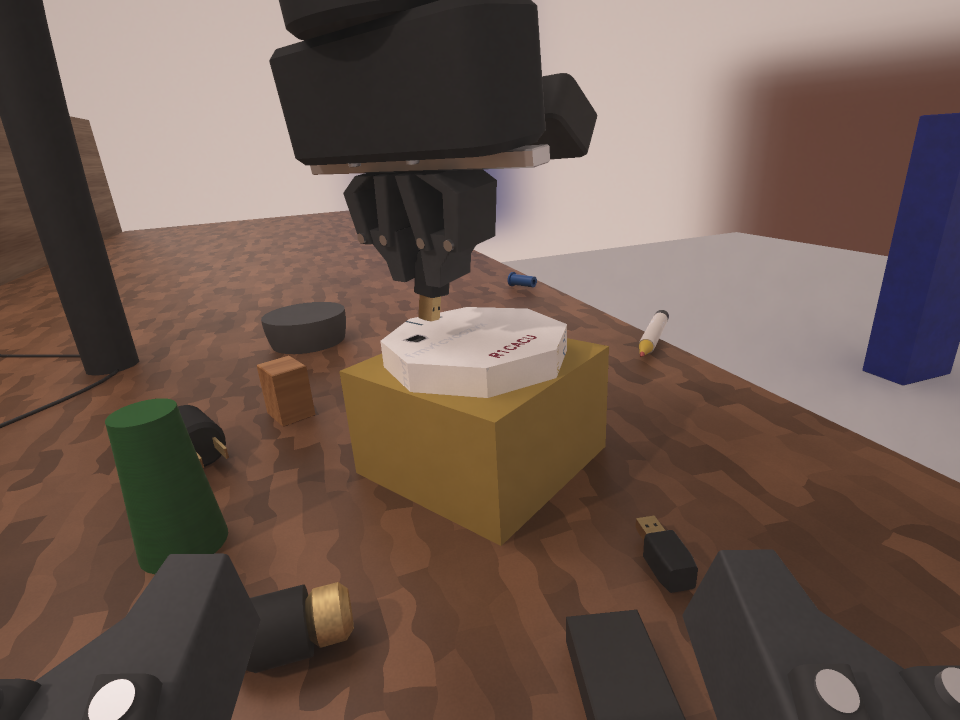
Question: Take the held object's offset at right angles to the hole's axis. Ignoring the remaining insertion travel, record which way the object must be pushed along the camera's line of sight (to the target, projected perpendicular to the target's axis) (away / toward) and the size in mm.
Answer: Away, 2 mm
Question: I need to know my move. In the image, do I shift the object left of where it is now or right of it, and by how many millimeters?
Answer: Left of it, 7 mm
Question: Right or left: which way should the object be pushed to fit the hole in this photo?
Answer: It should be pushed to the left.
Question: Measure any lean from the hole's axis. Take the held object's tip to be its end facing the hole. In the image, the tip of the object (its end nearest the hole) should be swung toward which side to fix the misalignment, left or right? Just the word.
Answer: right
